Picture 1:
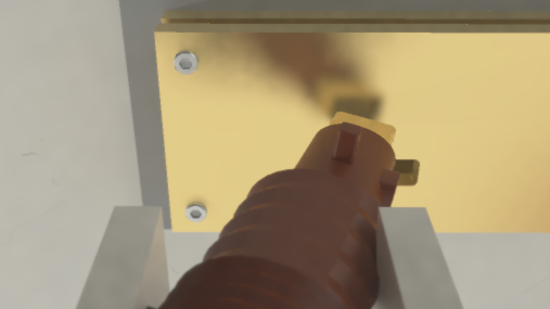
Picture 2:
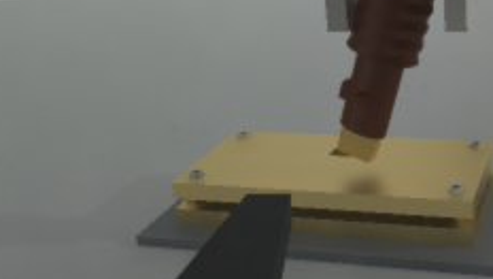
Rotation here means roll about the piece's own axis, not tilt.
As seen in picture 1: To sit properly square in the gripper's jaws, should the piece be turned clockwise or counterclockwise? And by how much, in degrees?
counterclockwise, 8°
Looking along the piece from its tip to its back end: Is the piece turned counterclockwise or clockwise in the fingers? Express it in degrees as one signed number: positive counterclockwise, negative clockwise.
+8
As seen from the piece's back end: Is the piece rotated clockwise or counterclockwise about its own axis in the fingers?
clockwise
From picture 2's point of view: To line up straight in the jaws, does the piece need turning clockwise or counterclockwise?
counterclockwise
